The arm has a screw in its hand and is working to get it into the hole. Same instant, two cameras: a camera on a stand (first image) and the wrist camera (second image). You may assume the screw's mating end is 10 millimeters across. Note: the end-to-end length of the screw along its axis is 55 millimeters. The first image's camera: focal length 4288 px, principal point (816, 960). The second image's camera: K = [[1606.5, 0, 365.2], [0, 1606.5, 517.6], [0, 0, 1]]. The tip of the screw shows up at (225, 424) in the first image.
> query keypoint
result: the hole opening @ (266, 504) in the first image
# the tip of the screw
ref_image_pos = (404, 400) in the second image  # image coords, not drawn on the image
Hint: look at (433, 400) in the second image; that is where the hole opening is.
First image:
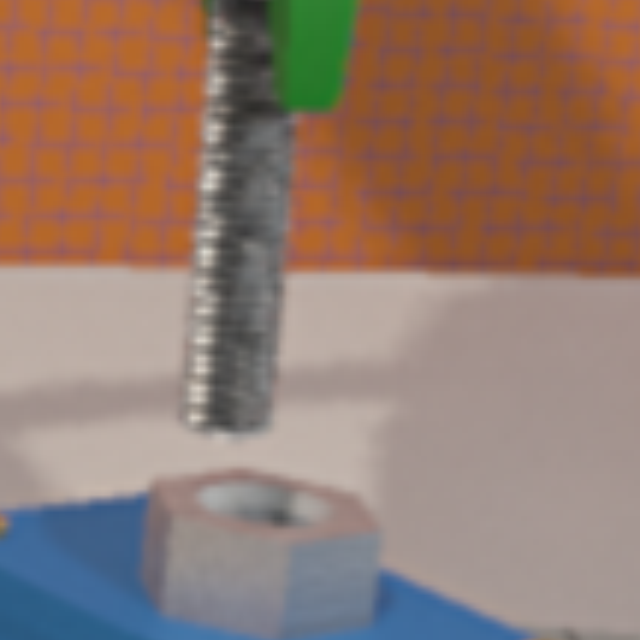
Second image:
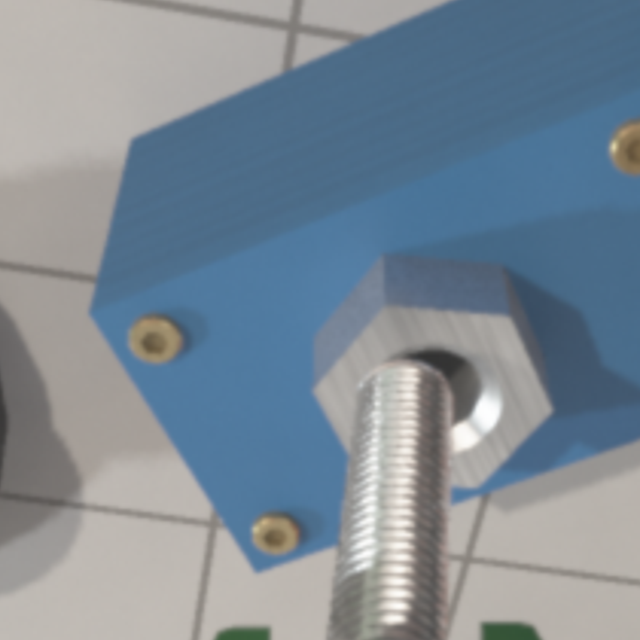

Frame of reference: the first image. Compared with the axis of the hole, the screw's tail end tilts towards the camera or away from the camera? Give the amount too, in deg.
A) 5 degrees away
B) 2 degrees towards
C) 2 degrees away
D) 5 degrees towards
D
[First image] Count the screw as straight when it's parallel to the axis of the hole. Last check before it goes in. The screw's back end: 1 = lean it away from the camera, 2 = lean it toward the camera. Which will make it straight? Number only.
1
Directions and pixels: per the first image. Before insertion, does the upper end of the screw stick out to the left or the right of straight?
left
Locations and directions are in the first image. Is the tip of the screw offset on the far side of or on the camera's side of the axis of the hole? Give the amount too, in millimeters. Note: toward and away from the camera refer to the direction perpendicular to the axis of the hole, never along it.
Camera's side, 5.4 mm
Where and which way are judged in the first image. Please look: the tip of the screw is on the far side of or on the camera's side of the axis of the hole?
Camera's side
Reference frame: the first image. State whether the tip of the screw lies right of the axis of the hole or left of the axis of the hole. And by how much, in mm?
Left, 5.1 mm
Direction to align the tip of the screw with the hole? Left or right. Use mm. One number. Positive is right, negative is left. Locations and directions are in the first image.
5.1
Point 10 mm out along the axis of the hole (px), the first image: (277, 413)
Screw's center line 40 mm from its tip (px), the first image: (256, 43)
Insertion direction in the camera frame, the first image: [-0.16, 0.92, 0.37]
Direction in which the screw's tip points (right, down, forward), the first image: [-0.14, 0.89, 0.44]
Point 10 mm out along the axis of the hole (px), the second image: (437, 456)
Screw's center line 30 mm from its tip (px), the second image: (391, 584)
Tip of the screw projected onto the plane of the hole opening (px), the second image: (402, 348)
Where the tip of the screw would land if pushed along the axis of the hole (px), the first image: (215, 513)
